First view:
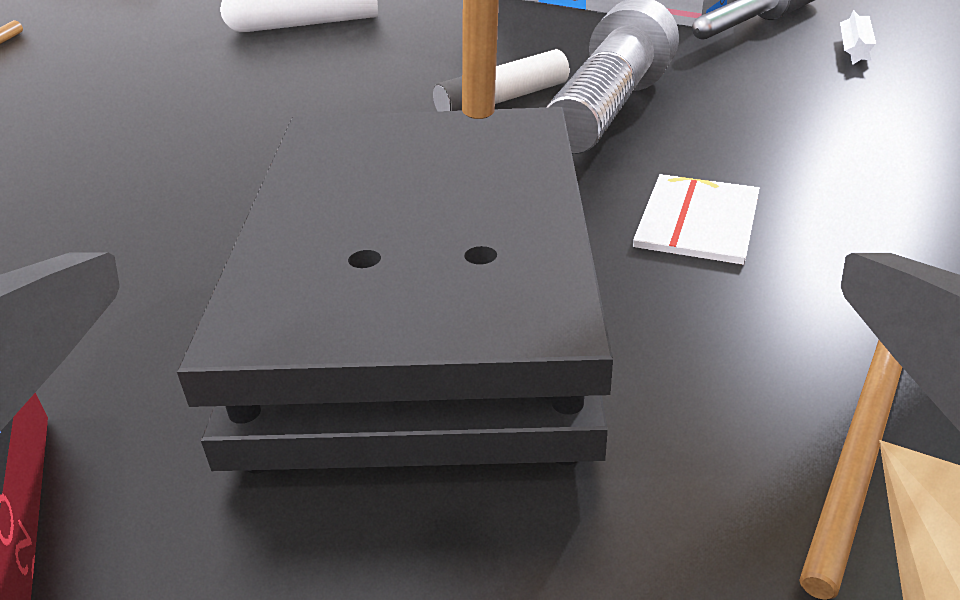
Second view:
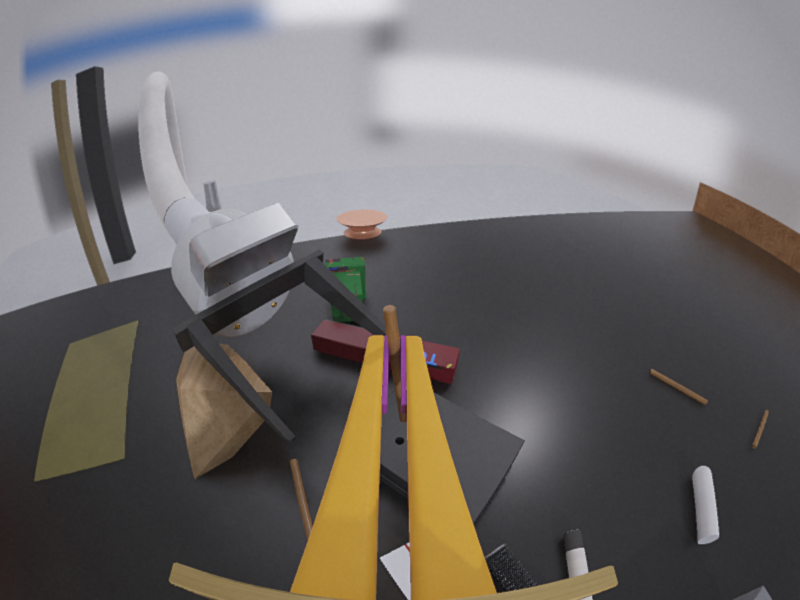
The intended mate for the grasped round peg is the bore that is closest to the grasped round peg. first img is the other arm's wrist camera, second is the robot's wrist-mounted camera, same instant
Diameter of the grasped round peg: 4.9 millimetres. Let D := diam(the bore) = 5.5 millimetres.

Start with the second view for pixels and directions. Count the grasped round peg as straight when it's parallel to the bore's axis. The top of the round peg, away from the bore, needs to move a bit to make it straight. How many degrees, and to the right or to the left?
6° to the right
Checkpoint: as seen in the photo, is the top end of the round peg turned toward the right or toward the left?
left
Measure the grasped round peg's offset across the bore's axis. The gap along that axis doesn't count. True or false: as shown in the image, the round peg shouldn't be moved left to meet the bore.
False
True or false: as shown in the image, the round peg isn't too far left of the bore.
True
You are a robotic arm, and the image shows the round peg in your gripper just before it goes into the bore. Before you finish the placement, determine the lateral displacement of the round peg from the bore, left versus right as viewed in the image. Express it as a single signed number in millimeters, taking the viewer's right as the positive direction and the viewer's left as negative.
+2 mm
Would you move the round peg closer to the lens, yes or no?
No
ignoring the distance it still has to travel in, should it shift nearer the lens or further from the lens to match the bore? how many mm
further from the lens, 2 mm
